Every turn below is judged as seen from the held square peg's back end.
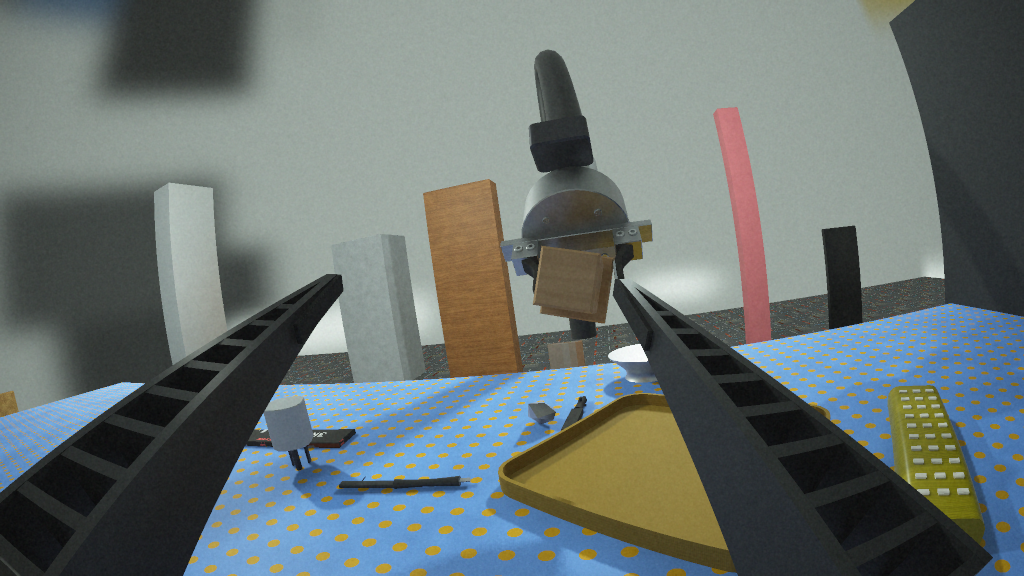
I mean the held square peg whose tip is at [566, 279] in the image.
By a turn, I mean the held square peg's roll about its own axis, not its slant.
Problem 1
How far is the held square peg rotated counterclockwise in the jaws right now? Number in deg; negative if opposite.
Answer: +16
